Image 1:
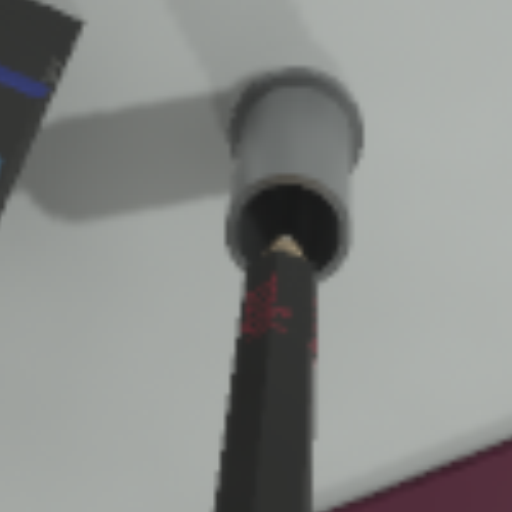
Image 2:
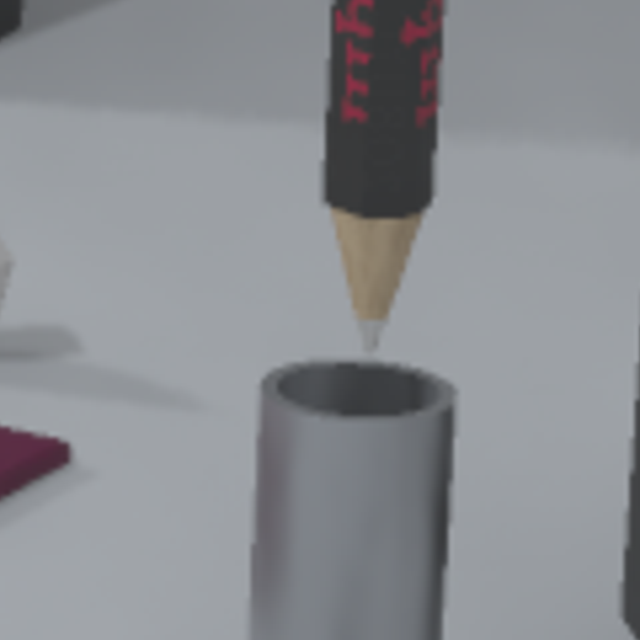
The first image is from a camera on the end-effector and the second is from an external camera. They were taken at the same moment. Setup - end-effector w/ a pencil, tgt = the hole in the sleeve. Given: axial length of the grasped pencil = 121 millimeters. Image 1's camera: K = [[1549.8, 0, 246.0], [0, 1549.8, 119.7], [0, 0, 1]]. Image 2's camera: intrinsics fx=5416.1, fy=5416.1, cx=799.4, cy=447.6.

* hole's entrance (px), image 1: x=288, y=232
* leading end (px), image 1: x=285, y=237
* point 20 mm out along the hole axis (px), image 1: x=282, y=299
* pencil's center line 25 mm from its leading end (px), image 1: x=278, y=325
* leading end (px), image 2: x=369, y=352
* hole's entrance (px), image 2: x=358, y=389
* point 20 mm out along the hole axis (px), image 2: x=371, y=170
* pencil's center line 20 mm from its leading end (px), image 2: x=381, y=131
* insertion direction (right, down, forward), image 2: [-0.08, 0.94, 0.32]
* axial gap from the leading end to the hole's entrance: 4 mm
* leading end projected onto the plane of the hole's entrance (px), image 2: x=367, y=392
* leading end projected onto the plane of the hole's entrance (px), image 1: x=286, y=226
